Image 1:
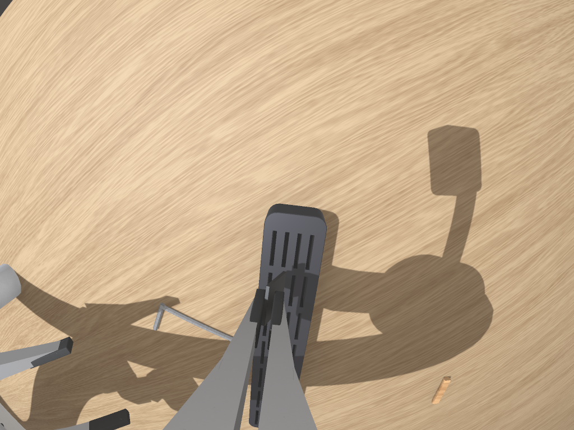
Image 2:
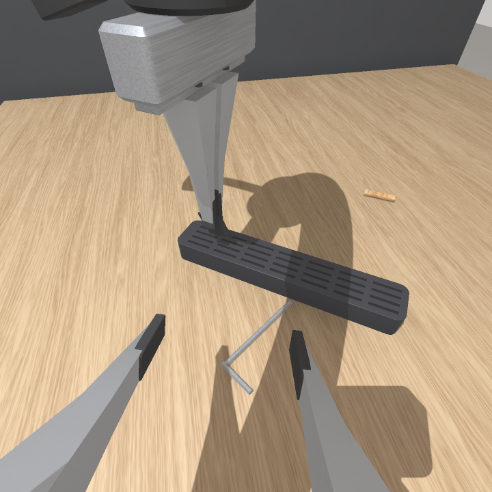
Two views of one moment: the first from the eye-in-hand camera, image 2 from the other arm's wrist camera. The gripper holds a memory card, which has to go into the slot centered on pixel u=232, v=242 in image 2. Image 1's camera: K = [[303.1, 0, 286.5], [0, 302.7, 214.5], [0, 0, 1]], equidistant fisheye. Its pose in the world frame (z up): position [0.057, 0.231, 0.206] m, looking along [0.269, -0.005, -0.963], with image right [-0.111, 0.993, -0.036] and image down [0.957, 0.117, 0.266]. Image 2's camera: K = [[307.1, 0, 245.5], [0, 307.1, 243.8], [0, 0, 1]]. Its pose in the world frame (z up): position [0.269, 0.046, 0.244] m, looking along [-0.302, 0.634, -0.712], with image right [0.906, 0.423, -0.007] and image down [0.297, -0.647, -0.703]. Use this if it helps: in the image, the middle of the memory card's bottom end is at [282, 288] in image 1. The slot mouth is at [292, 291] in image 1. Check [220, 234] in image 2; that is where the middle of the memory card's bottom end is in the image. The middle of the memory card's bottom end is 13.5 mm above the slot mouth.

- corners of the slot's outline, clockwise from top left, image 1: [292, 275], [296, 275], [292, 306], [288, 305]
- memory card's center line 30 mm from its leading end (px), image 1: [266, 305]
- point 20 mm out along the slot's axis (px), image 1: [291, 306]
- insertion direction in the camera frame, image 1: [0.04, -0.27, 0.96]
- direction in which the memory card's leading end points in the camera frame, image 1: [0.28, -0.07, 0.96]
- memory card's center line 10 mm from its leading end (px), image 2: [217, 228]
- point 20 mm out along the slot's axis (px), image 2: [231, 228]
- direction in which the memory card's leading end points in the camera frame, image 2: [0.26, 0.55, 0.79]
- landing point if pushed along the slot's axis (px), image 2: [221, 244]
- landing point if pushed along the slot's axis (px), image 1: [283, 279]
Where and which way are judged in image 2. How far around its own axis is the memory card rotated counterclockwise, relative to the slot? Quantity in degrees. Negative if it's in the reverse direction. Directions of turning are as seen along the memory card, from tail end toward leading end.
0
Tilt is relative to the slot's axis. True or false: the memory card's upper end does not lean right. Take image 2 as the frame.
true
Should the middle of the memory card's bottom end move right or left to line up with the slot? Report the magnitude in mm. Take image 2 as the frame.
right, 10.9 mm
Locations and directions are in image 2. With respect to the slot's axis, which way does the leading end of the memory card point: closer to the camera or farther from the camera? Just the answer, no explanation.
farther
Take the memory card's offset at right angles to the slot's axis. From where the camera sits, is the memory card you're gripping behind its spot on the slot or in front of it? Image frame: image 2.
In front
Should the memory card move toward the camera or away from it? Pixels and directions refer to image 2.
away
